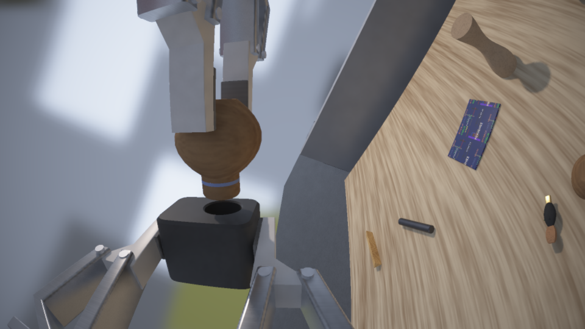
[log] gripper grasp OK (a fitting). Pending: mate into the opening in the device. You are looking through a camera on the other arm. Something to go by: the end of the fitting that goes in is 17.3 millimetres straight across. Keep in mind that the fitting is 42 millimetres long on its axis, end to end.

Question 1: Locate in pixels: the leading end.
(221, 193)
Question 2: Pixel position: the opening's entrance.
(222, 206)
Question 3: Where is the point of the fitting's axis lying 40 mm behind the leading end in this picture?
(217, 103)
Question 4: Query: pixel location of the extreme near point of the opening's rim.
(223, 214)
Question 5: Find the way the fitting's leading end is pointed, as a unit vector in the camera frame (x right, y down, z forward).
[-0.02, 0.96, 0.27]
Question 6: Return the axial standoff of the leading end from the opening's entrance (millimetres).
7.7 mm
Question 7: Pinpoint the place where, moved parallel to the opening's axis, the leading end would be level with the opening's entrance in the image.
(223, 208)
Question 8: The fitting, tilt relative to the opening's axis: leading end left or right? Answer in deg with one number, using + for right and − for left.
0.5
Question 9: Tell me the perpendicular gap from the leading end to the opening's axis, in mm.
2.3 mm
